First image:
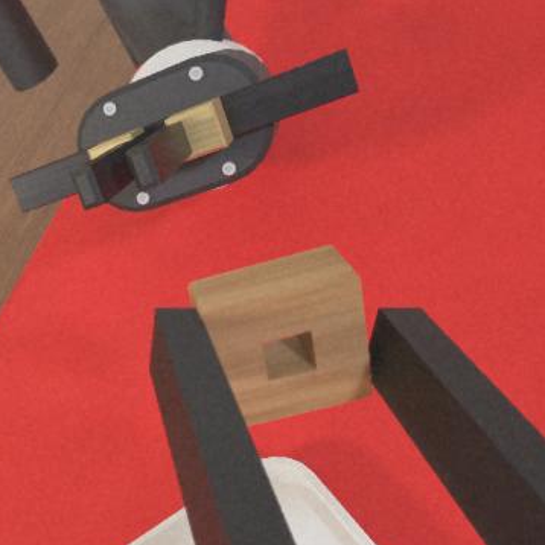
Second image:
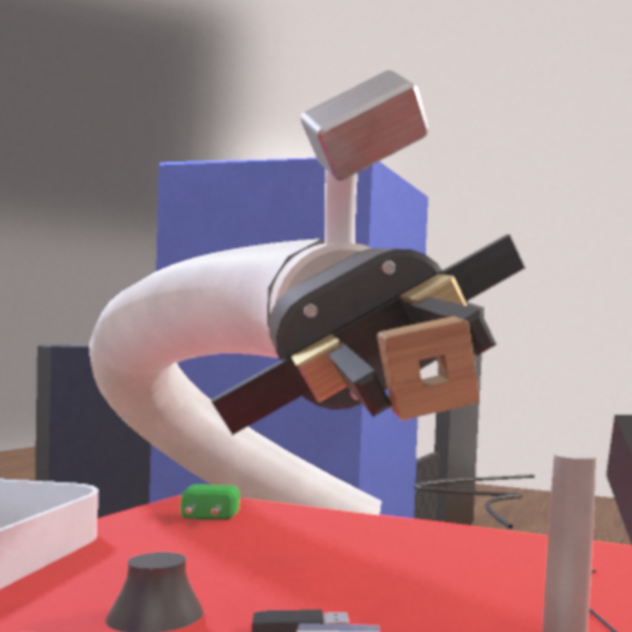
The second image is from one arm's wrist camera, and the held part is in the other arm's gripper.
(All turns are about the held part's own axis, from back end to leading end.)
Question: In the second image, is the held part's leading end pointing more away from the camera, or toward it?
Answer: toward
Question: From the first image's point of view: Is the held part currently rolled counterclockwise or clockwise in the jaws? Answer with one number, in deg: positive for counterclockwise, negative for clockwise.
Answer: 18
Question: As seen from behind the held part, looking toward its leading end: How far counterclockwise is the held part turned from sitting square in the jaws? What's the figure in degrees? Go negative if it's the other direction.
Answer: 18
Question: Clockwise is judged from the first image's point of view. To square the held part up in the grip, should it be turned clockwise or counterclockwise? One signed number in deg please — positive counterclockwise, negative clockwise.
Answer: -18
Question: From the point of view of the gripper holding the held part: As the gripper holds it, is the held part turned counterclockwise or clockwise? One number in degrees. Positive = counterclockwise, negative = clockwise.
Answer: 18
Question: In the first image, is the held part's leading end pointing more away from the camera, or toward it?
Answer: away
